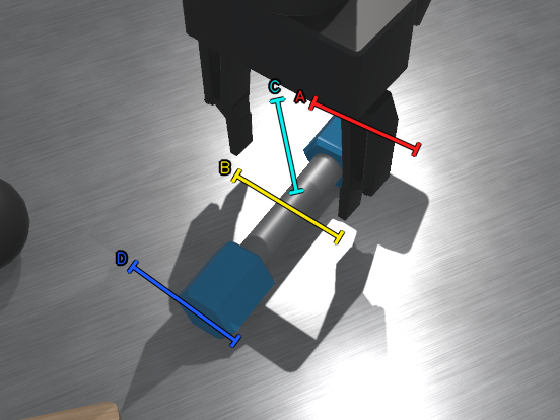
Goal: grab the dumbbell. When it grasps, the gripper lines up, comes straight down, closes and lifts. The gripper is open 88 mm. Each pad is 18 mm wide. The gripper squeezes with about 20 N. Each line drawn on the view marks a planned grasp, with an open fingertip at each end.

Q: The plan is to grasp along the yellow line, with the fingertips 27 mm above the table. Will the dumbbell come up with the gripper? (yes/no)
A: no
